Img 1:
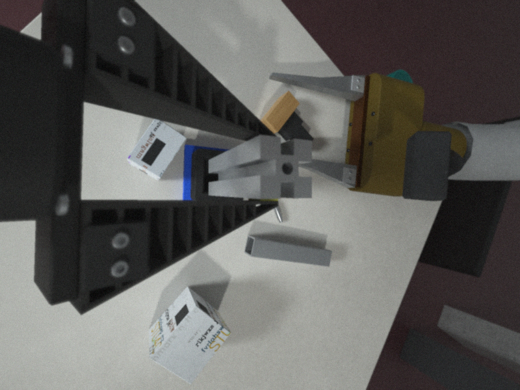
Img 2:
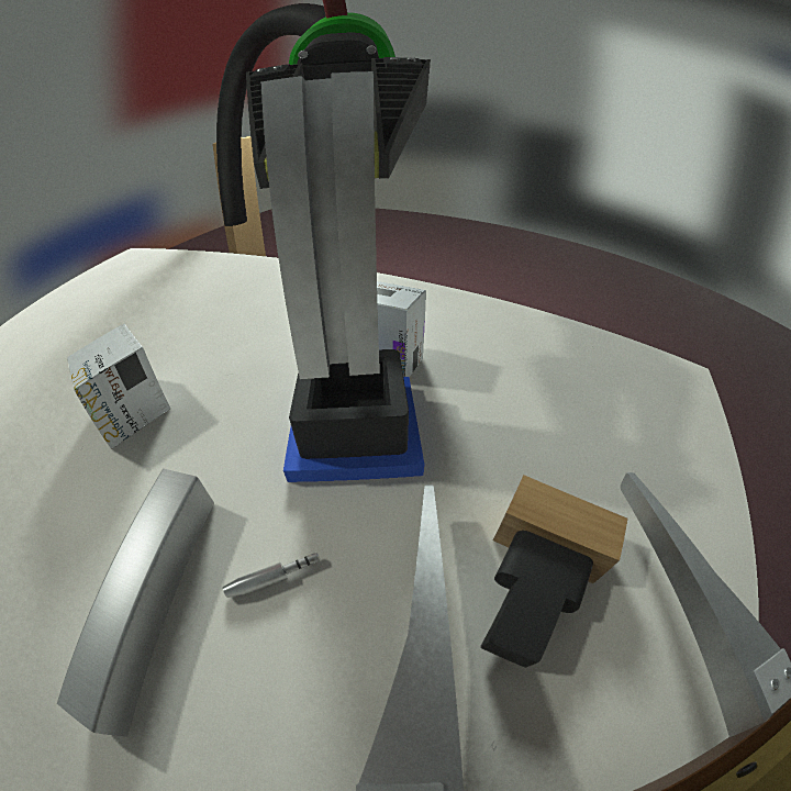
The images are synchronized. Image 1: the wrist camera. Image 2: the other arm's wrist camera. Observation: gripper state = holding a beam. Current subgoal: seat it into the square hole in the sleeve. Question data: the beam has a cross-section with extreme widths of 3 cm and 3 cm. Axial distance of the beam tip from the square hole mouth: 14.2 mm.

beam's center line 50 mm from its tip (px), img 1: x=247, y=174
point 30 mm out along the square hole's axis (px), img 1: x=231, y=173
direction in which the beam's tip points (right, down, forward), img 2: [0.00, 0.76, 0.65]
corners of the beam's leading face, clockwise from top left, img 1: x=208, y=160, x=241, y=161, x=241, y=195, x=208, y=195
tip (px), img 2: x=339, y=353
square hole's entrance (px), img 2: x=349, y=380
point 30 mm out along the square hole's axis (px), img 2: x=343, y=319
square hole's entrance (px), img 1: x=221, y=176
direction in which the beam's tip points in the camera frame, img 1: [-0.43, -0.02, 0.90]
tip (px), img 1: x=225, y=178
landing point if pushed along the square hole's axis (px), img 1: x=221, y=178
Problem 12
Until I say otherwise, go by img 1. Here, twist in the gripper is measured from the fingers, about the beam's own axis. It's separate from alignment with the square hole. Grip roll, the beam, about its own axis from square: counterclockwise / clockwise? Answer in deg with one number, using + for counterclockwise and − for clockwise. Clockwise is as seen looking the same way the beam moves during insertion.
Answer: 2
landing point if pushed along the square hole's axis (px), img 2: x=342, y=381
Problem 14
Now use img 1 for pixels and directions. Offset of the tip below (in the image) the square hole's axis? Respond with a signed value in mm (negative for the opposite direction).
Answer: 2.6
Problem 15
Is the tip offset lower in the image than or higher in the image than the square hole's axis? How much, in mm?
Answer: lower, 2.6 mm
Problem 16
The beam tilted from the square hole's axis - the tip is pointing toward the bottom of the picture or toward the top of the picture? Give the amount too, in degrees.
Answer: 0 degrees
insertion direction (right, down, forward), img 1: [-0.43, -0.02, 0.90]
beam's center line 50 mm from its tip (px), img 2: x=328, y=232
